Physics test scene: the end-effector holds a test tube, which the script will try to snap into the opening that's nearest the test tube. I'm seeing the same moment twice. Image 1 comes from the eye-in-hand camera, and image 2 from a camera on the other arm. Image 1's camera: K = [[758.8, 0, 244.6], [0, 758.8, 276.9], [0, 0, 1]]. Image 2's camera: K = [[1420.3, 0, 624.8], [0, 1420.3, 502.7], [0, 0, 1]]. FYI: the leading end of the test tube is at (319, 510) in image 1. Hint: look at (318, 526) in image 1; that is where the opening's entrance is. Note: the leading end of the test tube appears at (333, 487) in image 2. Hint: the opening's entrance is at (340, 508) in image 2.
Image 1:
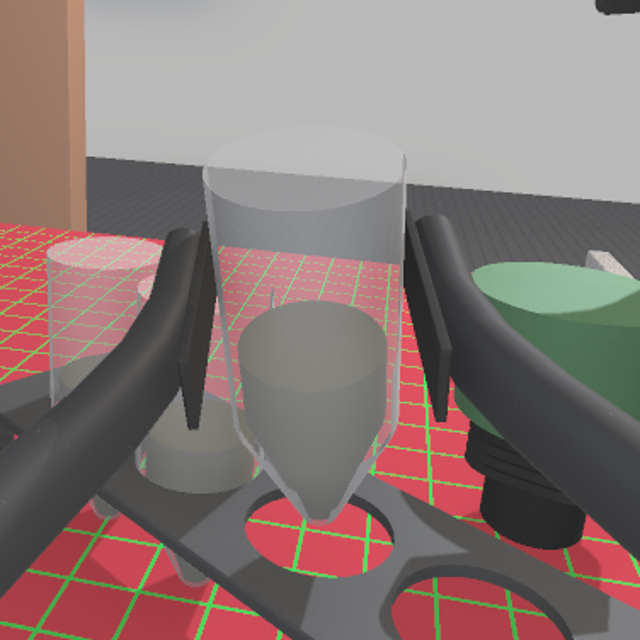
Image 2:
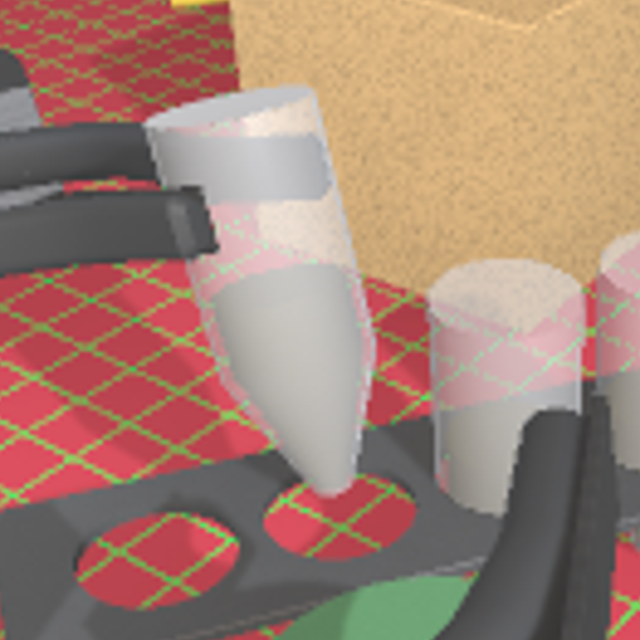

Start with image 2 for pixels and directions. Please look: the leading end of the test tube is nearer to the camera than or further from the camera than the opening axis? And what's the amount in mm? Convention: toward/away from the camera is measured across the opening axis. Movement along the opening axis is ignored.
further, 0.9 mm

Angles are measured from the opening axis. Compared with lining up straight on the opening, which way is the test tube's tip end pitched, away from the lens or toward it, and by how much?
Toward the lens, 15°

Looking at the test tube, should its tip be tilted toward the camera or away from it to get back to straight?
away

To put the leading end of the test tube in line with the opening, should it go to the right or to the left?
right

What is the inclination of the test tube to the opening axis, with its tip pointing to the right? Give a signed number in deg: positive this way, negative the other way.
8

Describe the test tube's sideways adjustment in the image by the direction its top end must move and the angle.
Right, 8°
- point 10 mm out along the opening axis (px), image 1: (323, 481)
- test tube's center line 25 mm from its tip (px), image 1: (314, 411)
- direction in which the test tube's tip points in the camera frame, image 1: [0.08, 0.84, 0.54]
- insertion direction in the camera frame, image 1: [-0.05, 0.95, 0.30]
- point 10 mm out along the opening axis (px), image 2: (335, 467)
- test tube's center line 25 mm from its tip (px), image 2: (300, 364)
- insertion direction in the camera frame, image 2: [-0.05, 0.77, 0.63]
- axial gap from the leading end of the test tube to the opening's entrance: 4.4 mm
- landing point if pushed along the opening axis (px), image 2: (335, 506)
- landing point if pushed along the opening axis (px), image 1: (317, 530)

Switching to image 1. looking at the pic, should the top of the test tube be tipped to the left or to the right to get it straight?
right

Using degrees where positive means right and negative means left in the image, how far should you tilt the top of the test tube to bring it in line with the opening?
5°
